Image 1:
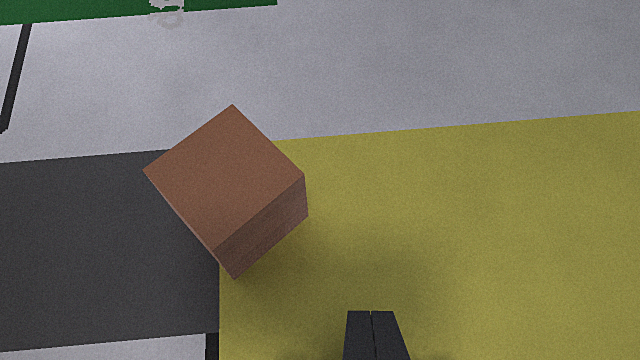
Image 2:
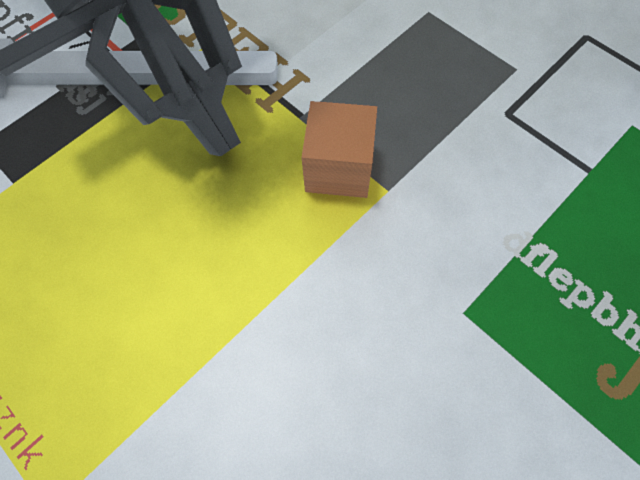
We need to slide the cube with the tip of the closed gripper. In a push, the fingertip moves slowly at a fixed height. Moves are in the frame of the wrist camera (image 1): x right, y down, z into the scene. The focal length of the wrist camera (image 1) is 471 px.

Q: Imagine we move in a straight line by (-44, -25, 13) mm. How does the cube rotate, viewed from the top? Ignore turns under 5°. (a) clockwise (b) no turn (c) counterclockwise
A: a

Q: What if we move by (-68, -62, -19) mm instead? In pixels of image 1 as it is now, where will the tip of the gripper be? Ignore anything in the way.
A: (66, 94)

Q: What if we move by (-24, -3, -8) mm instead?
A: (271, 345)
